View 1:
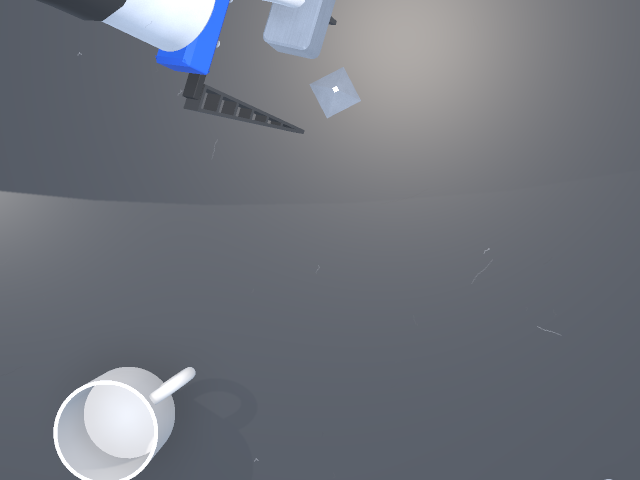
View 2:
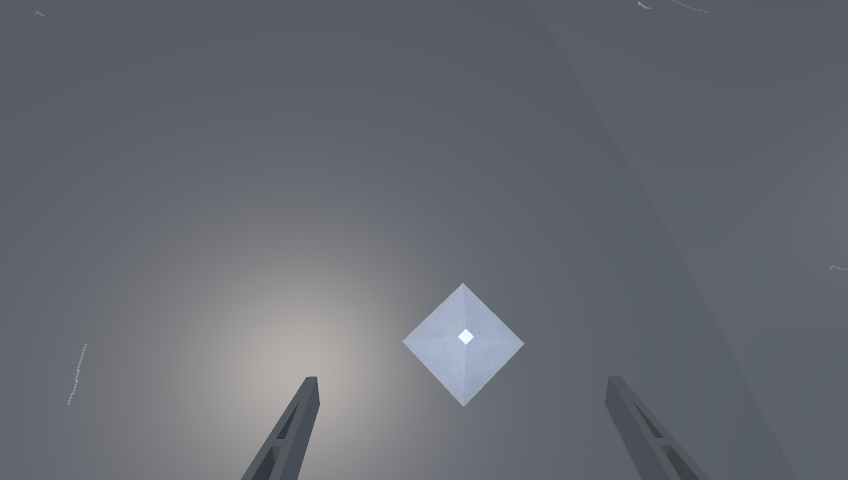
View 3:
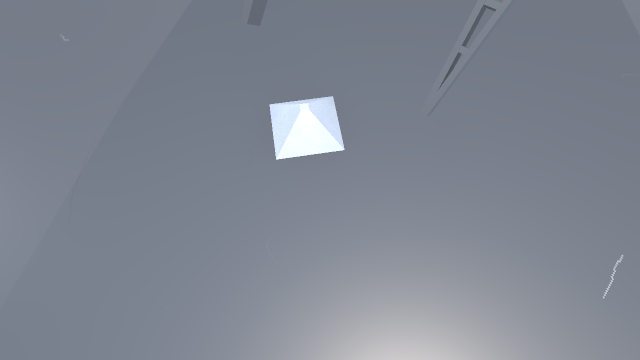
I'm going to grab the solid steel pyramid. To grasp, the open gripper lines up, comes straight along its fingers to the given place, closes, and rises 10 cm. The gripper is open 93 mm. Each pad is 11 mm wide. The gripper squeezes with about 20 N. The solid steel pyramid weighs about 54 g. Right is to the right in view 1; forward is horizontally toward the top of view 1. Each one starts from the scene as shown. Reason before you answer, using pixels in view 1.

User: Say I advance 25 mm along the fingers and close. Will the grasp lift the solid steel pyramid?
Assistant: Open fingertips: (318, 137) and (348, 35)
Their height above the table: 10 mm
Way in: clear.
The fingers overlap it by 5 mm from their tips.
They meet a corner or a slope.
That's too steep for friction to hold.
Answer: No.

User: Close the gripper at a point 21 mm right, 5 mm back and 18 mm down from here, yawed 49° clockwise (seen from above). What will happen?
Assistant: Open fingertips: (291, 109) and (388, 65)
Their height above the table: 11 mm
Way in: clear.
The fingers overlap it by 4 mm from their tips.
They meet a corner or a slope.
That's too steep for friction to hold.
Answer: It slips out of the fingers as they lift.
